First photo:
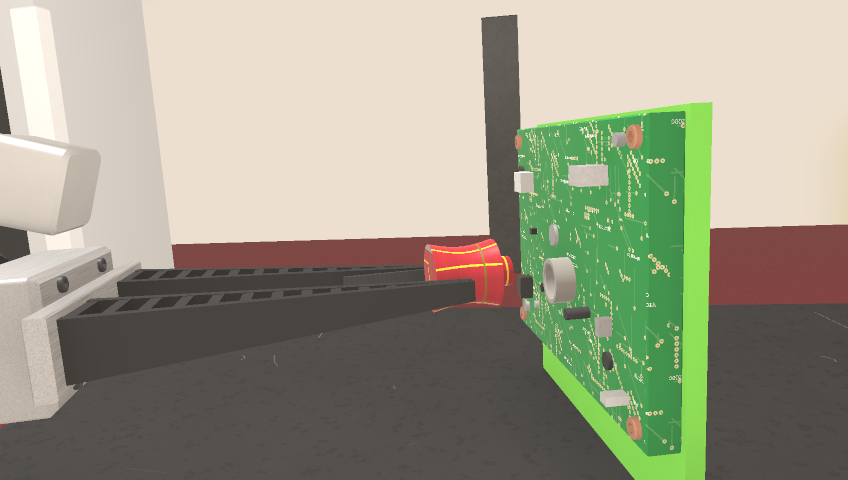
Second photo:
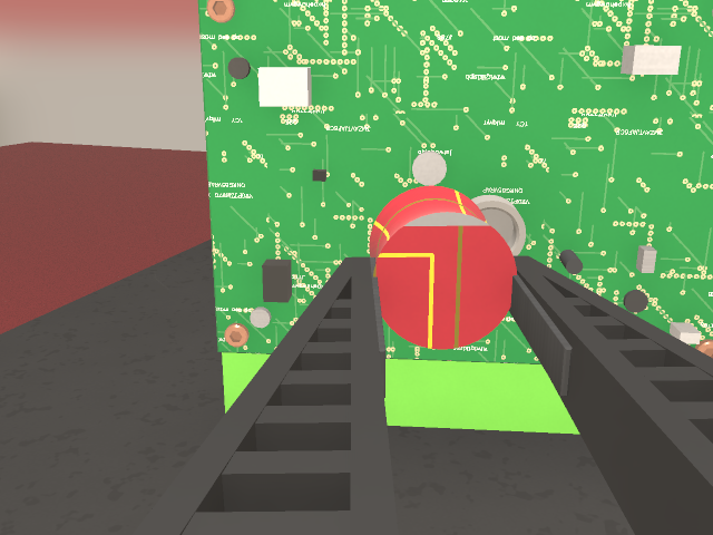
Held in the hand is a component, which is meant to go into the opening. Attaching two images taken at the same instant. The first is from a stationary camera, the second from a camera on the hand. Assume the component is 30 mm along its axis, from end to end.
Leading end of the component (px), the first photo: (509, 270)
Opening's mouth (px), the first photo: (549, 281)
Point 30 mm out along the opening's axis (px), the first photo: (464, 287)
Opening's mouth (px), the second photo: (490, 235)
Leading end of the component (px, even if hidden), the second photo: (427, 238)
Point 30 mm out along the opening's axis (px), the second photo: (507, 274)
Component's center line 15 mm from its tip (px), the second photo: (435, 258)
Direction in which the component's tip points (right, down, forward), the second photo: [-0.01, -0.29, 0.96]
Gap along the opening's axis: 10.8 mm
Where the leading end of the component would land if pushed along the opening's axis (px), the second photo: (426, 226)
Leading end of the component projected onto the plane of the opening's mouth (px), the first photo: (537, 268)
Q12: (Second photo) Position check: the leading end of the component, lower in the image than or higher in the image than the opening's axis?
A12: Higher
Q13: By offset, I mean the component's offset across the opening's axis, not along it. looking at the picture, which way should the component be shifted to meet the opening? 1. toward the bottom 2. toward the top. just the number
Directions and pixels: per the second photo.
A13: 1
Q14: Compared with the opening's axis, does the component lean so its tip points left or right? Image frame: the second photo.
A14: Left
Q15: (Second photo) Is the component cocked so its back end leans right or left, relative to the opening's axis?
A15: Right
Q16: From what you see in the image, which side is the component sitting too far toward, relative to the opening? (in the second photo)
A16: The left
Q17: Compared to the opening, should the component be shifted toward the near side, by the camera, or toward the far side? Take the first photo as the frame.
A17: Toward the near side, 13.8 mm.
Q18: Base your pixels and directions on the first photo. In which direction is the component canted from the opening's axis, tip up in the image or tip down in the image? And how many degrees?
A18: 1° up
